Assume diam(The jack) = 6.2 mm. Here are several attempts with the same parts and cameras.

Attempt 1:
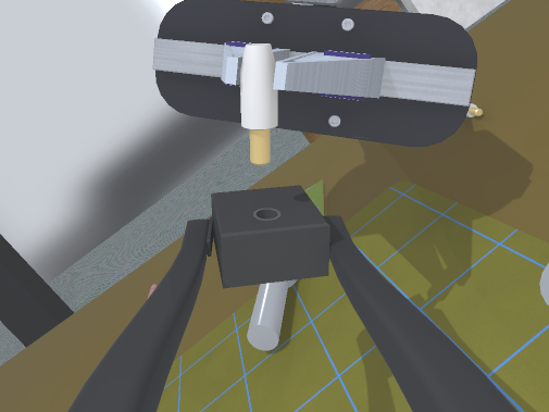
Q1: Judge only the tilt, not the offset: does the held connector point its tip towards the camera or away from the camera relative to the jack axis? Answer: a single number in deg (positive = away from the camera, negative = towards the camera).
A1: 0.0

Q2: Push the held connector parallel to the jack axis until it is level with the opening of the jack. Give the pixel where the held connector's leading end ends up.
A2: (261, 213)

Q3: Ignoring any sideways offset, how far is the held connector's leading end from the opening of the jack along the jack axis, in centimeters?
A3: 1.51 cm

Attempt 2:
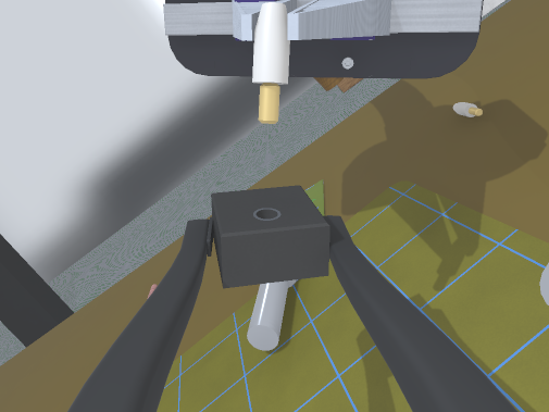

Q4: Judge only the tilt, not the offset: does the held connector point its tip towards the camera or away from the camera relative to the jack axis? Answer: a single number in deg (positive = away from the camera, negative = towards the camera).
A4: -13.3

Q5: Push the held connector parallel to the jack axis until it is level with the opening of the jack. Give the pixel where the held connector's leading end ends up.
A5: (269, 208)

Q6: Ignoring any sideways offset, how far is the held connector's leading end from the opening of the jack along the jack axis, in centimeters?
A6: 2.55 cm

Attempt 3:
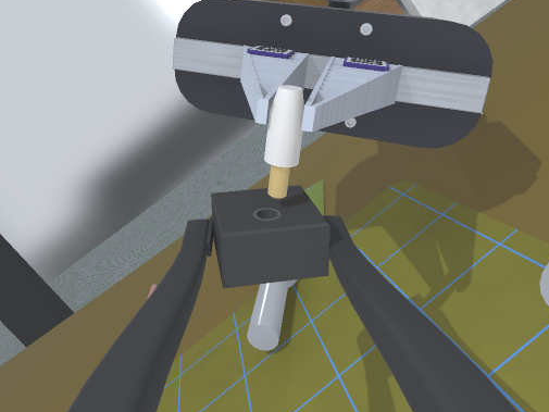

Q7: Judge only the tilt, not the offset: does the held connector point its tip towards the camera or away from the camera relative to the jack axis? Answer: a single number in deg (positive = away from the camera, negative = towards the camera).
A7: 0.8

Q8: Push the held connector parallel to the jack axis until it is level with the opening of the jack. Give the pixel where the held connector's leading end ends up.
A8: (276, 206)

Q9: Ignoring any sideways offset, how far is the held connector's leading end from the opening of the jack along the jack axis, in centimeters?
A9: 0.34 cm

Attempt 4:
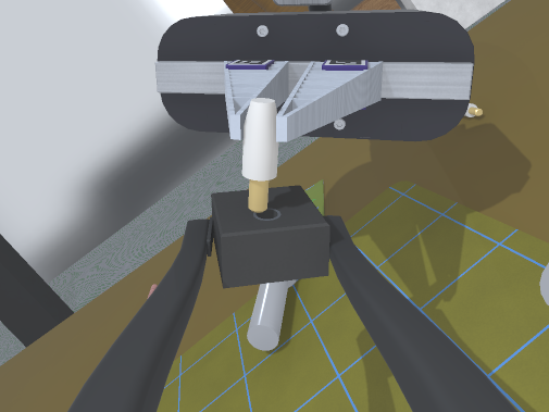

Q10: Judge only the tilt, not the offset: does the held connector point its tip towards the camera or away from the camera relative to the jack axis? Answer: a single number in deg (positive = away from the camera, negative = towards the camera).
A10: 0.2

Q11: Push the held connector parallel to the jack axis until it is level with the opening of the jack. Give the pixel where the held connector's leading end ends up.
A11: (257, 210)

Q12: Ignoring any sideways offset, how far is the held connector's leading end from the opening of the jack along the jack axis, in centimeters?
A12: 0.03 cm

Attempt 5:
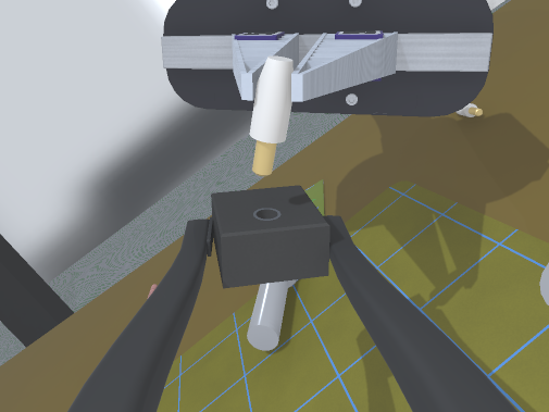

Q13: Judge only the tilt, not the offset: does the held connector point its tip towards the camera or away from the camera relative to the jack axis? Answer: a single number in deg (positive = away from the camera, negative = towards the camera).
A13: 3.3

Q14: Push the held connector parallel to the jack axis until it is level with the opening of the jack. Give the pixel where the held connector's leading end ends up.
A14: (262, 213)

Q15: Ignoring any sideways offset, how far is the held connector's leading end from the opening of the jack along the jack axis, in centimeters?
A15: 1.21 cm

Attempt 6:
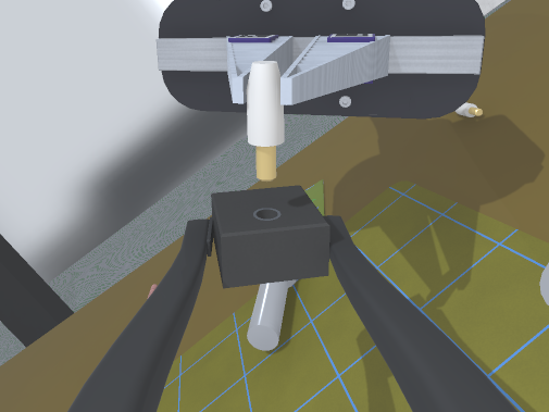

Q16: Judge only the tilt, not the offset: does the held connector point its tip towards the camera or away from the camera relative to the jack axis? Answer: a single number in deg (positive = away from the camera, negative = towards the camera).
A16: 0.0

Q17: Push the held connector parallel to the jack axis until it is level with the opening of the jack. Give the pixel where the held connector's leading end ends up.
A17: (267, 214)

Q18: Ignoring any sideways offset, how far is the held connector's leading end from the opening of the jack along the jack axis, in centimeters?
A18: 1.06 cm

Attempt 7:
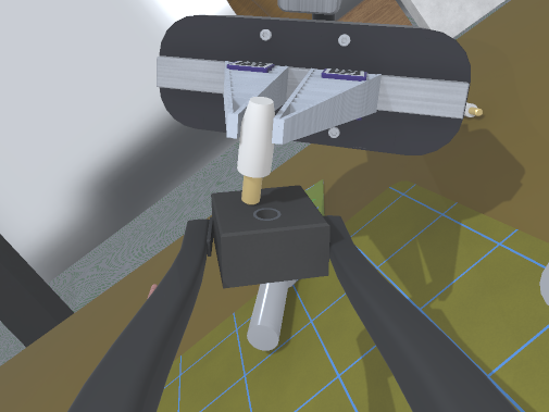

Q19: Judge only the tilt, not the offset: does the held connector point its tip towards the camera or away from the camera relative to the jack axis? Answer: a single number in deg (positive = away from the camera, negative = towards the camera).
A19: 7.9

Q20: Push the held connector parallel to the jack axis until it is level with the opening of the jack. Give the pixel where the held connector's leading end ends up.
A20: (250, 203)

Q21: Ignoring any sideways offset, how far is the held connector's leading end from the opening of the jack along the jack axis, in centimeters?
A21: 0.05 cm

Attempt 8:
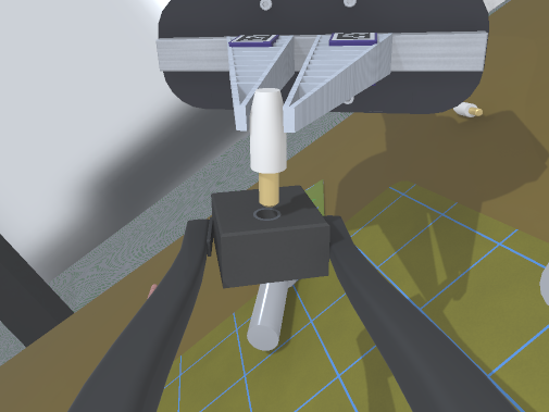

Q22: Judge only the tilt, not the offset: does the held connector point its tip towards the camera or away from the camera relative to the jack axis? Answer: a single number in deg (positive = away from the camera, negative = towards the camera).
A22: 0.0

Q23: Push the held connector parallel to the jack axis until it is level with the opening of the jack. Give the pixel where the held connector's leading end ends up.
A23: (269, 215)

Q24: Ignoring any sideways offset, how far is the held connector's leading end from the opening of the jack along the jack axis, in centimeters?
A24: 0.35 cm
